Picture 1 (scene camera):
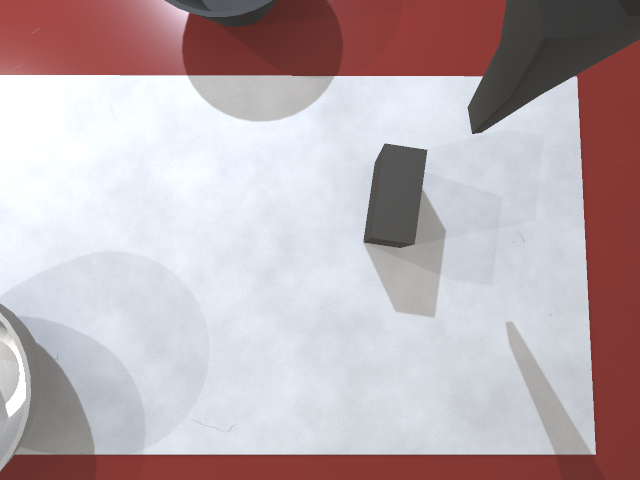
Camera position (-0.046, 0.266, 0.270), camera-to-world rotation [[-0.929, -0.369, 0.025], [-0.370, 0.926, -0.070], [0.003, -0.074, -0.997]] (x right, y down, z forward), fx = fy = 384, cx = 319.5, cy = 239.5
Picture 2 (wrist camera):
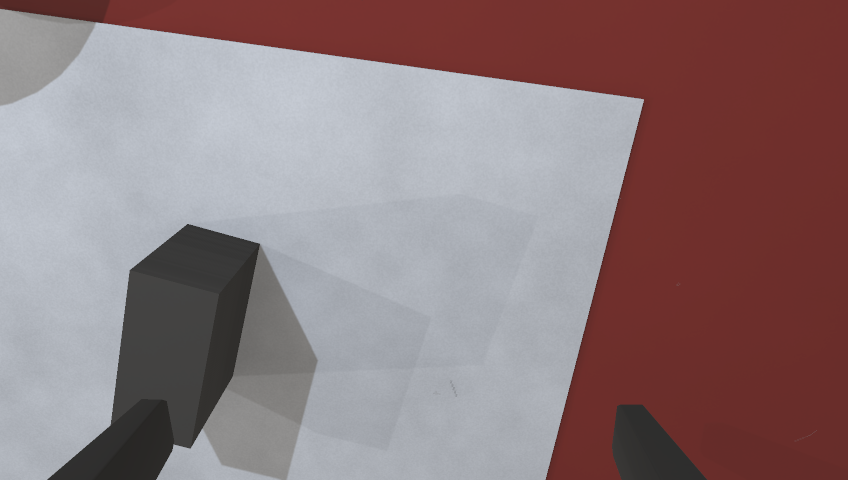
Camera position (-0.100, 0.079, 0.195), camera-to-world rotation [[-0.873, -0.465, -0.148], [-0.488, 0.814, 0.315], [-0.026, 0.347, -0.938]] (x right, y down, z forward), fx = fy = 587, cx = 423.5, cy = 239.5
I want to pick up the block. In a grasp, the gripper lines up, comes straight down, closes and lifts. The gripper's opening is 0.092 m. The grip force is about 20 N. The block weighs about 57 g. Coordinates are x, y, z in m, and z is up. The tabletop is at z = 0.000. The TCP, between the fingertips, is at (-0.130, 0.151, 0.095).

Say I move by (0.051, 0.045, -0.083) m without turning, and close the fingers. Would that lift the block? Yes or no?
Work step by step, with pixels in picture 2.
Open fingertips: (89, 303) and (349, 305)
Their height above the table: 0.012 m
Way in: clear.
The fingers overlap it by 0.029 m from their tips.
Width at the pads: 0.031 m
Once gripped, the pads press on it head-on.
Weight: about 57 g
Center of mass: (189, 331), 0.006 m horizontally from the middle of where it's gripped
The pads can hold that.
Answer: Yes
